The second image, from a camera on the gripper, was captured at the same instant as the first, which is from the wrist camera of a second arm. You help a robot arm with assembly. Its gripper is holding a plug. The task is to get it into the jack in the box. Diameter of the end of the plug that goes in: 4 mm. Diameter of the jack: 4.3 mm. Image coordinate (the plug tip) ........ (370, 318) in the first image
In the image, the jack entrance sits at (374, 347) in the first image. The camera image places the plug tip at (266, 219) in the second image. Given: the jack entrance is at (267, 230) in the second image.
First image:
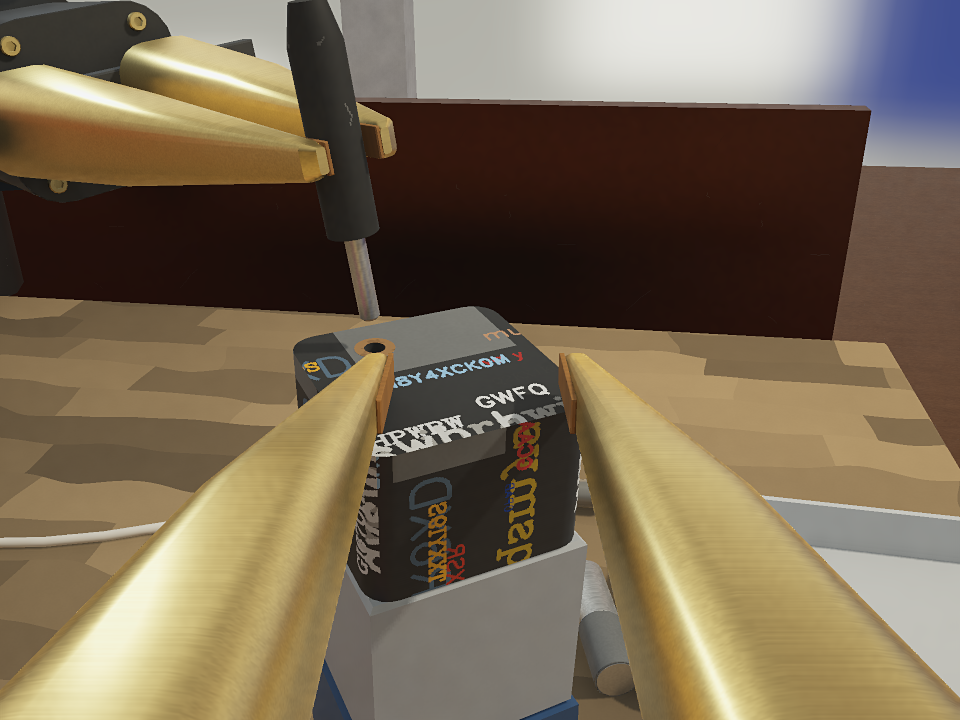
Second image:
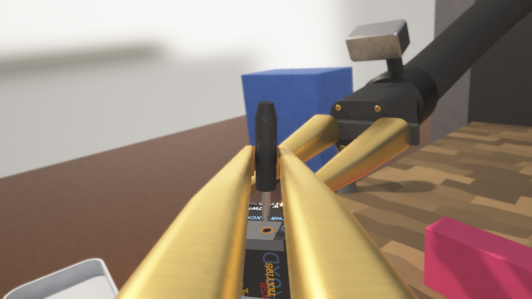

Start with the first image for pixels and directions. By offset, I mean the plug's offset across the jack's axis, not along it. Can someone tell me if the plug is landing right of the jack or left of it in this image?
It's landing left of it.

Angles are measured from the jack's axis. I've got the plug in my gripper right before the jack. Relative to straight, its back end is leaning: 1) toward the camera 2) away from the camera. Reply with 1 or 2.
2

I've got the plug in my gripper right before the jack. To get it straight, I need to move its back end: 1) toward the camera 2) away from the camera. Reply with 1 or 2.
1

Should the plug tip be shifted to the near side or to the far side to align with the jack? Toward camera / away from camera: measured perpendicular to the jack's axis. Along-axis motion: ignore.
near side

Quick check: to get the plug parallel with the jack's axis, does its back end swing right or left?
right

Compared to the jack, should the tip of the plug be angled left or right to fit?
Left.

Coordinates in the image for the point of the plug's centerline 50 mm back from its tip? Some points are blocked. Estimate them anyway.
(317, 56)

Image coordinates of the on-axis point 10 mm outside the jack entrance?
(373, 302)

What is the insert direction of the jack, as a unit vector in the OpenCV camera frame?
[-0.02, 0.87, 0.49]

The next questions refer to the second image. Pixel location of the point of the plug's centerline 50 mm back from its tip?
(266, 122)

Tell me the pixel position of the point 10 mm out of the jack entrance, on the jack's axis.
(265, 211)

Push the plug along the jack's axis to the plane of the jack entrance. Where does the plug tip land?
(267, 231)

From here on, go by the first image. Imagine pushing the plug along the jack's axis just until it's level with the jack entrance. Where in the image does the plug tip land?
(371, 345)
